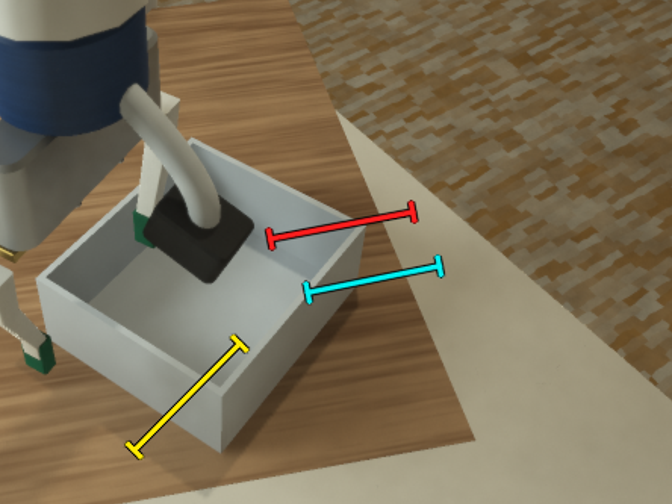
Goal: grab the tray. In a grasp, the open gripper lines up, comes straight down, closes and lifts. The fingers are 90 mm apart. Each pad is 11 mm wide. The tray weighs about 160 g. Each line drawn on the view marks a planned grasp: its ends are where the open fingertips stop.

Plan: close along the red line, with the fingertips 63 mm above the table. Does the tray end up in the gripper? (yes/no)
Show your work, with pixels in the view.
Open fingertips: [270, 238] and [412, 211]
Way in: clear.
Between the pads: nothing. They close 4 mm short of it.
Answer: no
